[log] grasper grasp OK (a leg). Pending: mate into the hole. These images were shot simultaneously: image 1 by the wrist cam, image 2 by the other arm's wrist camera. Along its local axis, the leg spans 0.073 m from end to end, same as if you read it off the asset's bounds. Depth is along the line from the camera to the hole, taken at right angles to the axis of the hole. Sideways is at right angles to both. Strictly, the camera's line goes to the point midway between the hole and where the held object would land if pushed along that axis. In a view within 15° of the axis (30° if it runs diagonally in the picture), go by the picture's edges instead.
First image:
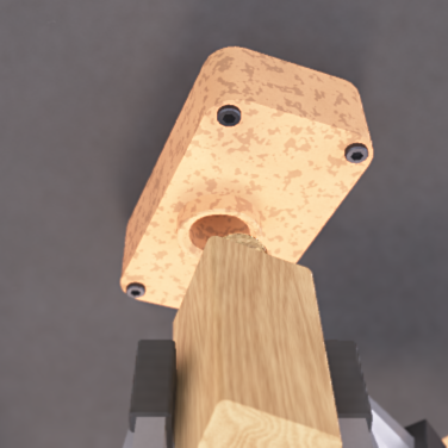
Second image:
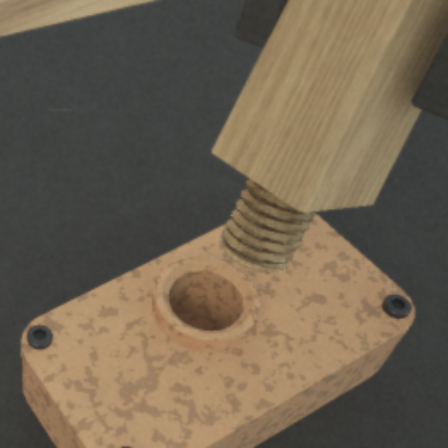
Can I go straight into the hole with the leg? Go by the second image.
Not yet. Swing the leg's tail end 7° left and 25° closer to the camera, pivoting on its tip. Move the leg 0.63 cm left and 0.55 cm closer to the camera. Then push it straight in.
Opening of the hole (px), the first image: (219, 238)
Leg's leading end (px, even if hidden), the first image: (238, 259)
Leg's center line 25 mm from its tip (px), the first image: (243, 311)
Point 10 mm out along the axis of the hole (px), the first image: (219, 268)
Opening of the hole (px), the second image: (206, 295)
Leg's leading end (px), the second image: (251, 254)
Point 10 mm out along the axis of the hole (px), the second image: (214, 270)
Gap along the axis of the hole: 1.25 cm
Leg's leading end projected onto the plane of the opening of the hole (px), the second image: (239, 286)
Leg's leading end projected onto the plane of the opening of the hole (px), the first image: (236, 222)
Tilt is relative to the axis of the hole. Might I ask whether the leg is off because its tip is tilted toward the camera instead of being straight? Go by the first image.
No
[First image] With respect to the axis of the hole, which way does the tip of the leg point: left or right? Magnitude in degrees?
1° left
